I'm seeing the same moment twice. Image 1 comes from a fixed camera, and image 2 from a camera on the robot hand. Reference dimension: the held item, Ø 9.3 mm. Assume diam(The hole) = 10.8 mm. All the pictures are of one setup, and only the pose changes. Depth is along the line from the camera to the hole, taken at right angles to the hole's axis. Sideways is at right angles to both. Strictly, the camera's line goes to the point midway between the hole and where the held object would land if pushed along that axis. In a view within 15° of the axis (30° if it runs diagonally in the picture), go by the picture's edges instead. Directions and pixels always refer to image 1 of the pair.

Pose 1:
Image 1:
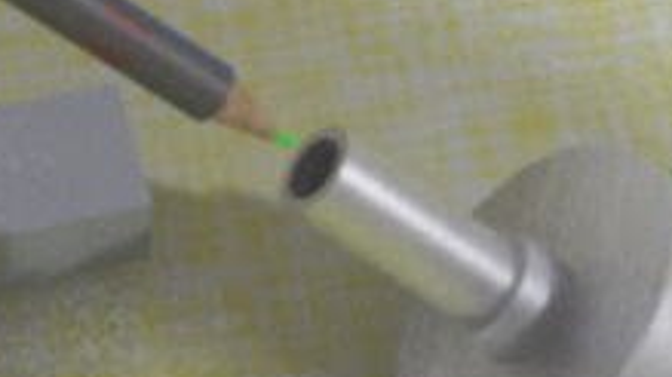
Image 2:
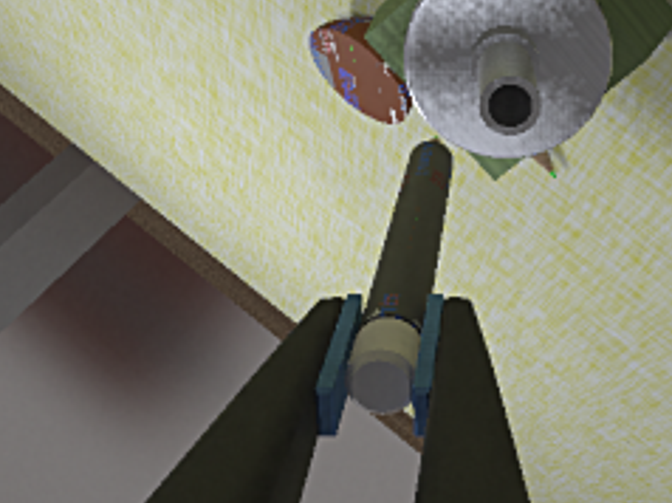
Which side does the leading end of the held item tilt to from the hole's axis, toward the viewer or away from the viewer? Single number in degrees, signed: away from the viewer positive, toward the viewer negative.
+2

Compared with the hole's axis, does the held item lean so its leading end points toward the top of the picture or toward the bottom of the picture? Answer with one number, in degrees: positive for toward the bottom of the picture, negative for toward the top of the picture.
-1

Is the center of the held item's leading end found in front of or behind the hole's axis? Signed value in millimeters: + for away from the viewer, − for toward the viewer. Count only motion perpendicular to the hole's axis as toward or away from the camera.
-17.3

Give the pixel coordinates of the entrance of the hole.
(313, 168)

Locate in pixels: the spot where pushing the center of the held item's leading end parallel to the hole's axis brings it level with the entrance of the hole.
(369, 195)

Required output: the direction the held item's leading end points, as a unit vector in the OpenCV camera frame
[0.73, 0.43, 0.54]

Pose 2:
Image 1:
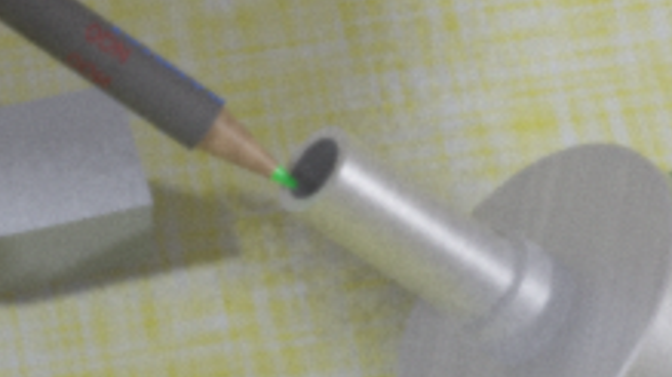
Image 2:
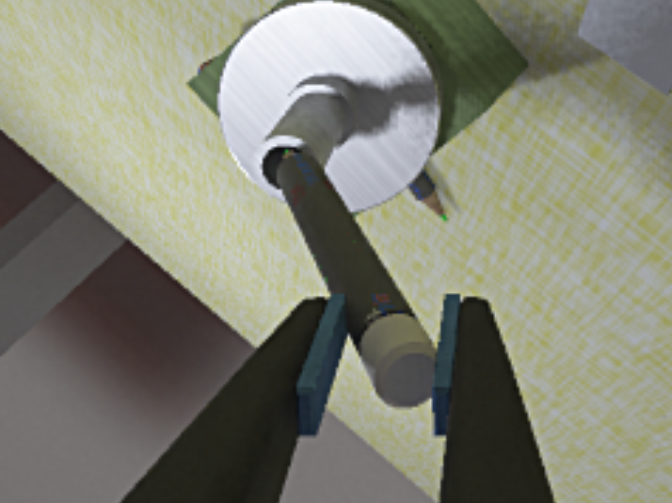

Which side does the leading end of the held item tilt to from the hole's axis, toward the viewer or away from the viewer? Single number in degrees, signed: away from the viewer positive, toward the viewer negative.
-21

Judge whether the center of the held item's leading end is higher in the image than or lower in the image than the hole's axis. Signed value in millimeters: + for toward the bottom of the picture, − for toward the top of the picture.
+3.7

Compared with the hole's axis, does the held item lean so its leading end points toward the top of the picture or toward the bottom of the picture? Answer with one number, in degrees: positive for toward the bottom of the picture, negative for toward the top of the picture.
+1

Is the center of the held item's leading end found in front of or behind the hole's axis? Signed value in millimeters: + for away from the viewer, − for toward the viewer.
+1.0

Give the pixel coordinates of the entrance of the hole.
(313, 168)

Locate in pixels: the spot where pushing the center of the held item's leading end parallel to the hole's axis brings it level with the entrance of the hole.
(297, 187)

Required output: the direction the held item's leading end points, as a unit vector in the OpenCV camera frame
[0.82, 0.55, 0.18]

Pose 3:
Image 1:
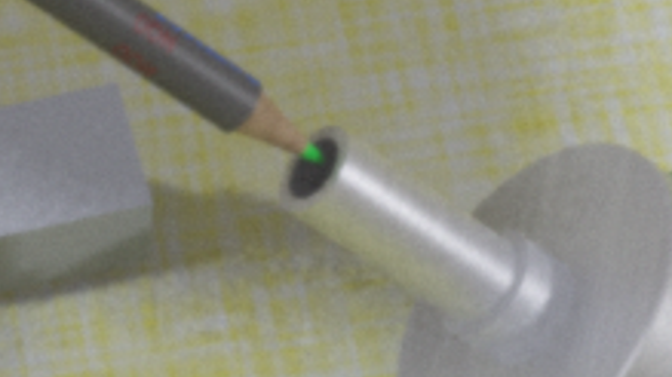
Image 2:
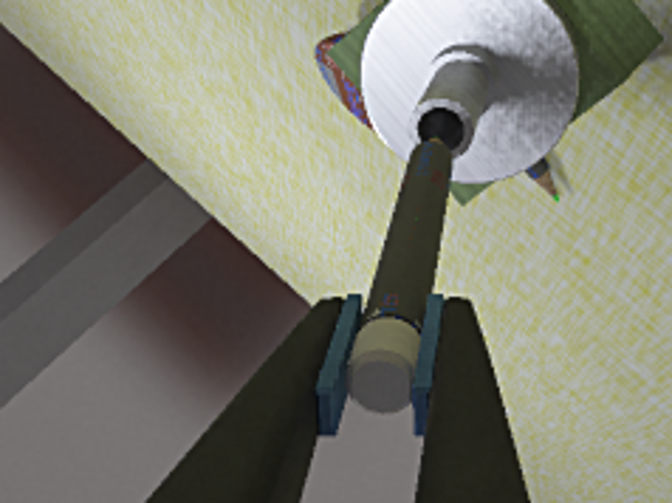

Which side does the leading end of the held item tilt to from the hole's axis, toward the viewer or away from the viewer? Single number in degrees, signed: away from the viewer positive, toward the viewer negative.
-4

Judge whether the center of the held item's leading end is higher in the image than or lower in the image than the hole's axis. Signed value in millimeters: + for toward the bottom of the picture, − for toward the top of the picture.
-1.7

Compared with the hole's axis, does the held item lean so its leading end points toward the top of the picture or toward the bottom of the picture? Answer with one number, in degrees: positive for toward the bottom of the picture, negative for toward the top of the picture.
0

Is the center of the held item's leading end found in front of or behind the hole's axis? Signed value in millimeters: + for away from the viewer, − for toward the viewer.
-1.2

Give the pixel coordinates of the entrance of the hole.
(313, 168)

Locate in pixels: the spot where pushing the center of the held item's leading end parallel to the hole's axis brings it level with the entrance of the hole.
(323, 161)

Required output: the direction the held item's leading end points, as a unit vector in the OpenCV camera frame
[0.75, 0.48, 0.45]
